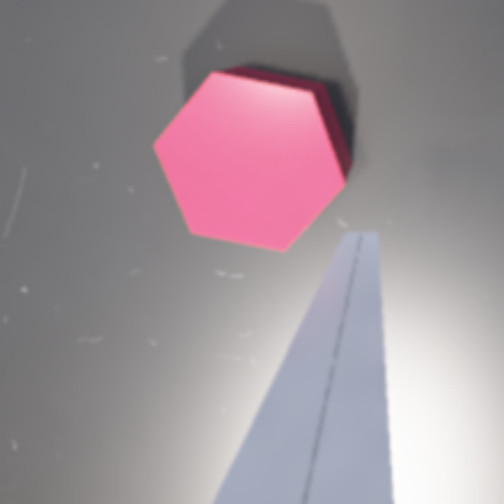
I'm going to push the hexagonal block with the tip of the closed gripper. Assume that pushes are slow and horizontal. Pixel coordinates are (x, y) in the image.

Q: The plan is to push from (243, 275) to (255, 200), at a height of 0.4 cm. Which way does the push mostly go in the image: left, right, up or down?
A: up

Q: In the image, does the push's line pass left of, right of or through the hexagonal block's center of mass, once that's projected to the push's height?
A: Through it

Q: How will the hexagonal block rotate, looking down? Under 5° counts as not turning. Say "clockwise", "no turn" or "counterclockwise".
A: no turn
